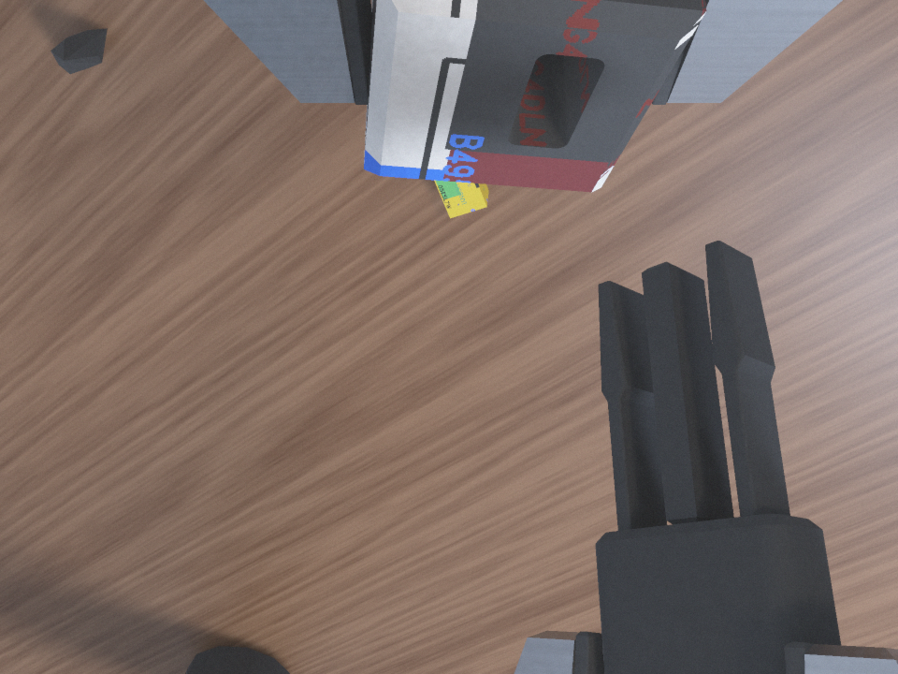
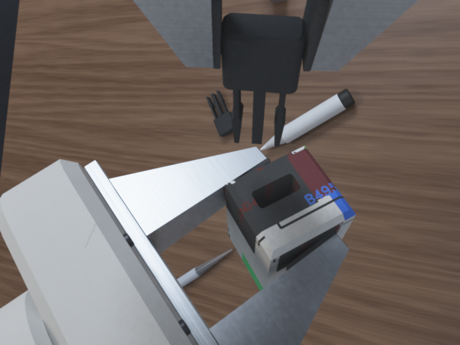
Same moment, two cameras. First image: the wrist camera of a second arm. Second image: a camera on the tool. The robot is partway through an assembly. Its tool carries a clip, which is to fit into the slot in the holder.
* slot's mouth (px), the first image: [553, 105]
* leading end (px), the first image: [672, 272]
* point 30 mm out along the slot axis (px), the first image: [563, 352]
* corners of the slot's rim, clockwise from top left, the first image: [538, 52], [608, 59], [565, 149], [505, 144]
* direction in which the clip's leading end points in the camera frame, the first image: [-0.01, -0.94, 0.34]
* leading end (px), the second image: [257, 136]
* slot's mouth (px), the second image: [276, 190]
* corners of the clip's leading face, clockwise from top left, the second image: [236, 126], [280, 130], [279, 146], [234, 142]
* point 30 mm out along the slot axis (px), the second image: [283, 145]
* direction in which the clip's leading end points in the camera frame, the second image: [0.03, 0.52, 0.86]
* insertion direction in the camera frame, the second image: [0.02, 0.49, 0.87]
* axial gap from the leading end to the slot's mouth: 21 mm
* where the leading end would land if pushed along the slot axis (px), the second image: [255, 168]
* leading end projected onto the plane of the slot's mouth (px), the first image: [656, 104]
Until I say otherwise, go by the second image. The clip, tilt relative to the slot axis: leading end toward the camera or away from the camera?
toward
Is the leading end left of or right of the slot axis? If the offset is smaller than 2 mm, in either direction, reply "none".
left
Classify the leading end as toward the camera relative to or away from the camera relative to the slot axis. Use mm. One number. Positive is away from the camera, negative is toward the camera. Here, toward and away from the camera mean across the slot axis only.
8
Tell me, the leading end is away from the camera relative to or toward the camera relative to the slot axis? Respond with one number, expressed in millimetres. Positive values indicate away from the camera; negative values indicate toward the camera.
8
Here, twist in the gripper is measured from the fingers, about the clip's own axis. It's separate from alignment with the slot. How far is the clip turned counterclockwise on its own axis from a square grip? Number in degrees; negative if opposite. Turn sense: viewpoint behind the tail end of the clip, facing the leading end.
-6
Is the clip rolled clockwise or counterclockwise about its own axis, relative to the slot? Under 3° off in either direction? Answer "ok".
clockwise
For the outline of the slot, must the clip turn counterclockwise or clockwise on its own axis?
counterclockwise
